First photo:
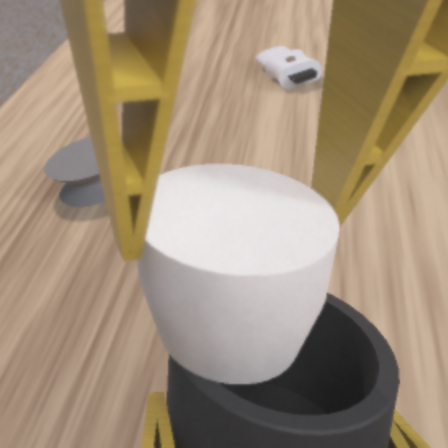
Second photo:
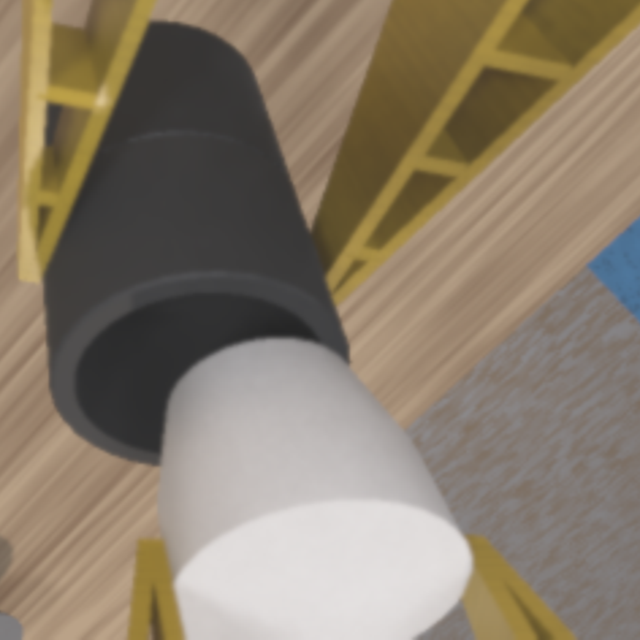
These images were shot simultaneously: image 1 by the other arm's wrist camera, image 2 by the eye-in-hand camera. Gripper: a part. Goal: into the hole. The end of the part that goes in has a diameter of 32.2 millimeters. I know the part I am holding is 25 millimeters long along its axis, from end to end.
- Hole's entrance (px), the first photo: [279, 340]
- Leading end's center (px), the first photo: [226, 330]
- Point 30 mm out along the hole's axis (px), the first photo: [296, 192]
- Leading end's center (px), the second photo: [261, 402]
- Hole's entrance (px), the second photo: [199, 379]
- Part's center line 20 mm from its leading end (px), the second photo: [306, 549]
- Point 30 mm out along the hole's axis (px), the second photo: [246, 614]
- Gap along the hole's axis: 0.7 mm
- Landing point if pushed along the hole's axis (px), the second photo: [260, 398]
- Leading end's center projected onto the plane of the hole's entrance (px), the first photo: [226, 333]
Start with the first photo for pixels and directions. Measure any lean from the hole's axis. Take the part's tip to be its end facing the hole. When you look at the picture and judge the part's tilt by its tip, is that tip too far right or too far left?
The tip is too far right.
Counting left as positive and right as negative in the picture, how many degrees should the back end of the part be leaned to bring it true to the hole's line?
-1.7°
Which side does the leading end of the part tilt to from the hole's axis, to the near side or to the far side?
Far side
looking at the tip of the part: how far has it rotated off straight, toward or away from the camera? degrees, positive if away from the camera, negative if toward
+2.1°
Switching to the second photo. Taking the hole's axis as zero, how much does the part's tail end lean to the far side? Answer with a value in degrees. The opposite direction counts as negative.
-0.2
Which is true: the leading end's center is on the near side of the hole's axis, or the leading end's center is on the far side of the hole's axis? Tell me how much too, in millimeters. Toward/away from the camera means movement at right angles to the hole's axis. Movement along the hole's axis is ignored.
Far side, 6.0 mm
